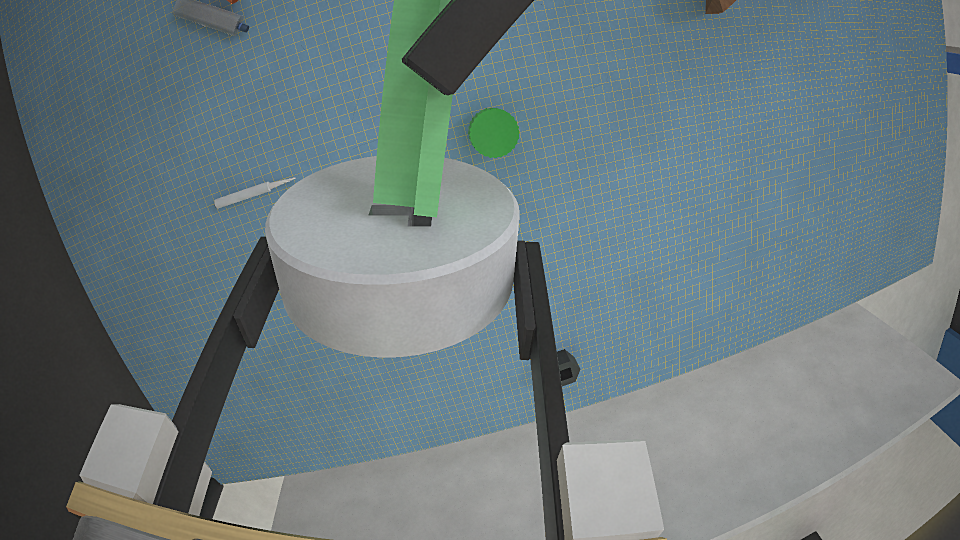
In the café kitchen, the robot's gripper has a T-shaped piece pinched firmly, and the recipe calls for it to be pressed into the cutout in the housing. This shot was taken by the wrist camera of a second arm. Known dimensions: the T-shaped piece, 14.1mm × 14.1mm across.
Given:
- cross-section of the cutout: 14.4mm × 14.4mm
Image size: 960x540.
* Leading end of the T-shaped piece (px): (406, 203)
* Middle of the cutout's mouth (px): (401, 210)
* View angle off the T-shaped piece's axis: 71.7 degrees
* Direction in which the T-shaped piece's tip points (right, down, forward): [-0.15, 0.89, 0.43]
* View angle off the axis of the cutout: 61.2 degrees
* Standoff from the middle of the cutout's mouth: 3.1 mm
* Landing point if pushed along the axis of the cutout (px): (406, 215)
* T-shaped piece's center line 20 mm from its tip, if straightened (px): (402, 115)
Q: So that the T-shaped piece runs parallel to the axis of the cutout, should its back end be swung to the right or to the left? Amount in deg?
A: 7.9 degrees left
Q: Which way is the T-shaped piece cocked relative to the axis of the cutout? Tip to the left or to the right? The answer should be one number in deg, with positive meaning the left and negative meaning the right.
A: 7.9
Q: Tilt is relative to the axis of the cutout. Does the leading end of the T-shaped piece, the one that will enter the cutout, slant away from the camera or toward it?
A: toward
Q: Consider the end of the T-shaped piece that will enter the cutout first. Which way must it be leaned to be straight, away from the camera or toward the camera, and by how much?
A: Away from the camera, 9.4°
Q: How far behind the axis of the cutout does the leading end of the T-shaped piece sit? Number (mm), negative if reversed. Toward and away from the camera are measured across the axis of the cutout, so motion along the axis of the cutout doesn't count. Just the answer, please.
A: -2.7
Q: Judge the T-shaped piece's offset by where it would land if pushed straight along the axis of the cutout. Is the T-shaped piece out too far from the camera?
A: No
